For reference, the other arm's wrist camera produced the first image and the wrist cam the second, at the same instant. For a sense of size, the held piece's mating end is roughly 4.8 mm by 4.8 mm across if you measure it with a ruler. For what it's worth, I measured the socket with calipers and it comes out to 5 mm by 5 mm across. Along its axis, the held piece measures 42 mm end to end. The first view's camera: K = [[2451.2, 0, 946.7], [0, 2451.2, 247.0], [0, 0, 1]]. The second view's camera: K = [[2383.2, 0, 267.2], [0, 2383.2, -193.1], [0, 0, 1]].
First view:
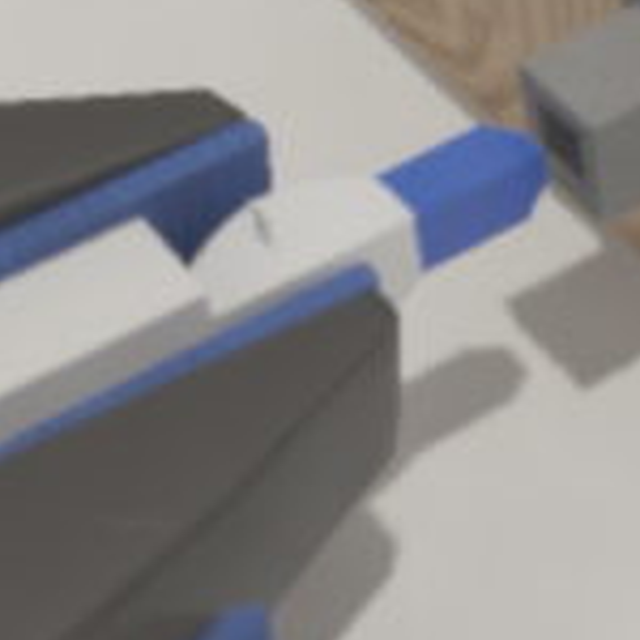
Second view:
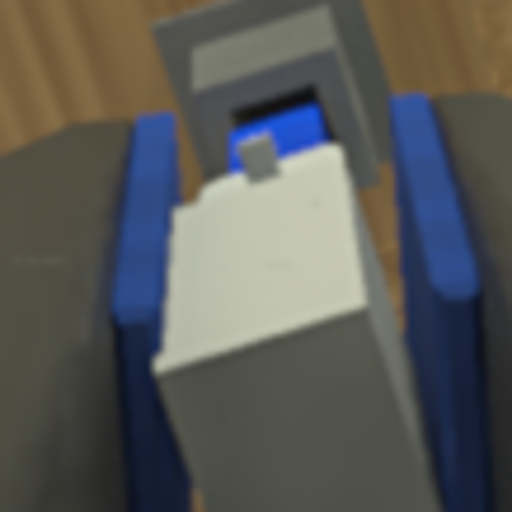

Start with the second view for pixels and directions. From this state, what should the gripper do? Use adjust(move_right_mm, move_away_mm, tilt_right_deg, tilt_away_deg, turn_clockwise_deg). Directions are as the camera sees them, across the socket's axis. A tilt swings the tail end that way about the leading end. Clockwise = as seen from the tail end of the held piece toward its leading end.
adjust(0.0, 0.1, 0, 0, 0)
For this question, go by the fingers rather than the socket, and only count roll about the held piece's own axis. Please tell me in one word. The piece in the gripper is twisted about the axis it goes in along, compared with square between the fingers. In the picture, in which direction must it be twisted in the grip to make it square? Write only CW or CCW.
CW
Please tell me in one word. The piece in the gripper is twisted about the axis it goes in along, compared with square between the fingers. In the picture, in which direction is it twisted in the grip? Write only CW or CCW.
CCW
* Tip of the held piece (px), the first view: x=535, y=156
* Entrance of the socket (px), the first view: x=560, y=144
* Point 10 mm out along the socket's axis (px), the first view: x=424, y=213
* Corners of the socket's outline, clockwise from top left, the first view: x=534, y=94, x=579, y=135, x=586, y=194, x=542, y=154
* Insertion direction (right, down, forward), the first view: [0.76, -0.44, 0.48]
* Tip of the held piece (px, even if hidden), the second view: x=286, y=147
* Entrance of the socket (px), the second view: x=286, y=138
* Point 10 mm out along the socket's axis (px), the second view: x=290, y=196
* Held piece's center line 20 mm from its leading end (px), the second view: x=296, y=278
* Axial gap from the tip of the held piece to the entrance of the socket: 1.9 mm
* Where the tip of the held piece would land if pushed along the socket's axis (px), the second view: x=285, y=136
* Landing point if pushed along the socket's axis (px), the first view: x=560, y=143
